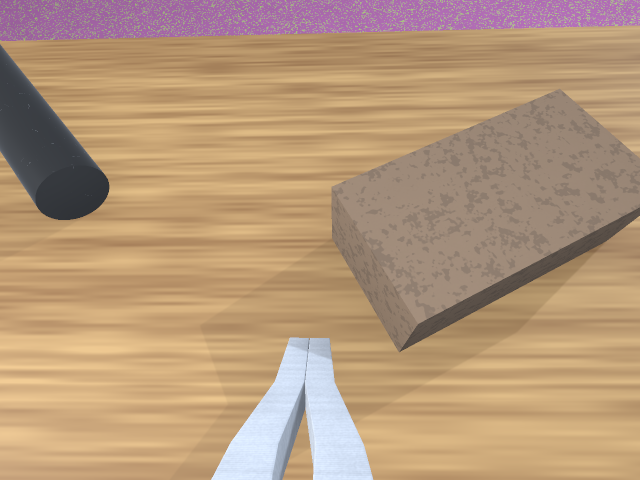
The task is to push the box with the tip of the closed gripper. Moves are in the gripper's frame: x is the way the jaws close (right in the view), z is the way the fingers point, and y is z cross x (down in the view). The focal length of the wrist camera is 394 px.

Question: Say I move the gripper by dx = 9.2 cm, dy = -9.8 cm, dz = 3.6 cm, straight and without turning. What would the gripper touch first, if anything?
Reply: The box

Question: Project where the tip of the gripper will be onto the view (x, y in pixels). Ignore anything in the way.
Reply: (527, 102)
